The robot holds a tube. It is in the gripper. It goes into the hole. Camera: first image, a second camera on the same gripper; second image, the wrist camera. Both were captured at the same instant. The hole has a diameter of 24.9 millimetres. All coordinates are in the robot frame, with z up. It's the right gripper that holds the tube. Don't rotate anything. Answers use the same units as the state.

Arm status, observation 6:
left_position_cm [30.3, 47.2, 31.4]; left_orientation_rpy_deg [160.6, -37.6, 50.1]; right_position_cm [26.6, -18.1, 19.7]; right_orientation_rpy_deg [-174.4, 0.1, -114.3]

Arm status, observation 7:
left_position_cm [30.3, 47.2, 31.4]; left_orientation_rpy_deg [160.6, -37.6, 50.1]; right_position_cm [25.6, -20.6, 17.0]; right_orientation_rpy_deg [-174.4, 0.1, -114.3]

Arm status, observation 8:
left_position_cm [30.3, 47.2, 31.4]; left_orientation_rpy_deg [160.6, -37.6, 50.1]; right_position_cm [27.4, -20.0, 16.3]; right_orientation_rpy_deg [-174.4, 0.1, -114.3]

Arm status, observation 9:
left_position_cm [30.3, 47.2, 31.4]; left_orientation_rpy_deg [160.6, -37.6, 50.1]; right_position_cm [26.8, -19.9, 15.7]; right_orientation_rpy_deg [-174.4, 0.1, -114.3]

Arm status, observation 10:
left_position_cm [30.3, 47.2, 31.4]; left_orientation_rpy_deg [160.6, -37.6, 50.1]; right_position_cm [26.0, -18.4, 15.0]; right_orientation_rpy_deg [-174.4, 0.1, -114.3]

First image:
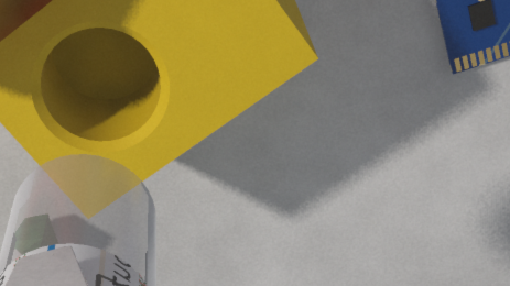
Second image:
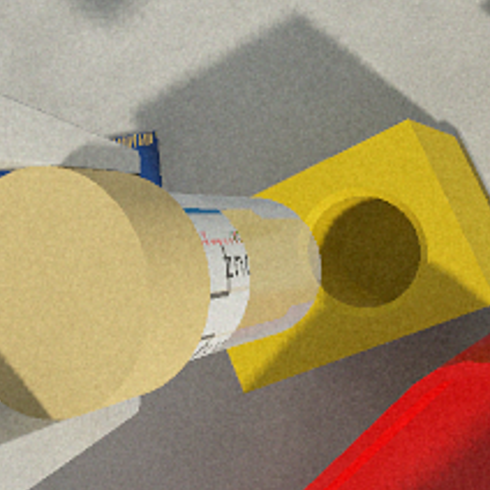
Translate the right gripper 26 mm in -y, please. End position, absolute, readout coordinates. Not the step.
[26.0, -21.0, 15.0]
